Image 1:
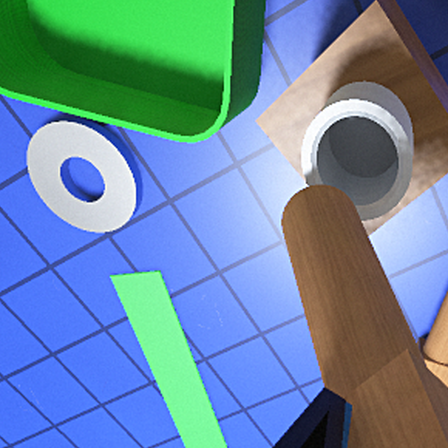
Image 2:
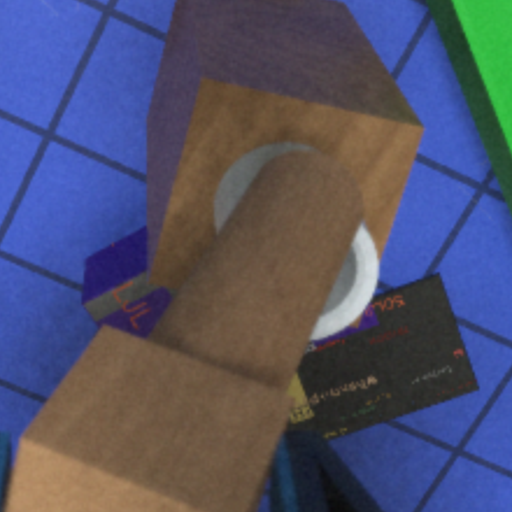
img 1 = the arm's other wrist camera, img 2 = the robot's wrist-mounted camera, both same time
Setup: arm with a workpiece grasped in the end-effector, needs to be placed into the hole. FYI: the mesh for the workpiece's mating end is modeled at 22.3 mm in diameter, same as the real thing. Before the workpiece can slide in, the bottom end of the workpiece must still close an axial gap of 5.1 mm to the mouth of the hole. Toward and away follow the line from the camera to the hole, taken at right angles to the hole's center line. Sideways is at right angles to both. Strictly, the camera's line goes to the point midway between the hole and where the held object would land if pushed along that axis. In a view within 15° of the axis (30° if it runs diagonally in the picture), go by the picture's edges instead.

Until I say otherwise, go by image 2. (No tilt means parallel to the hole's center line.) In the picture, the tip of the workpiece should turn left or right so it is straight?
left
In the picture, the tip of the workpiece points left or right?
right
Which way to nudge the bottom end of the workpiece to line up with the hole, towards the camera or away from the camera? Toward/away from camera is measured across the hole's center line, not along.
Away
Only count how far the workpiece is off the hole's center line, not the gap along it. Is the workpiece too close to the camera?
Yes.
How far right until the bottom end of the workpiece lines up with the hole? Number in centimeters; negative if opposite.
-0.56
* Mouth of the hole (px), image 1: (357, 163)
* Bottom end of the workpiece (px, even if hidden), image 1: (319, 219)
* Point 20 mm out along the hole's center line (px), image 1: (351, 183)
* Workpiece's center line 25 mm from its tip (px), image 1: (335, 265)
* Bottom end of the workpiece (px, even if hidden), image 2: (308, 199)
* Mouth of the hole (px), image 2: (300, 272)
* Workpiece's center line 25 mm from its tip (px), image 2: (278, 254)
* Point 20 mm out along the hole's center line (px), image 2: (312, 317)
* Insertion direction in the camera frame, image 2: [0.00, -0.39, 0.92]
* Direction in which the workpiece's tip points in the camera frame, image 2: [0.33, -0.40, 0.85]
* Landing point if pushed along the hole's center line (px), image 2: (305, 190)
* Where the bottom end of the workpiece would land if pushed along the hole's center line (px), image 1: (321, 214)
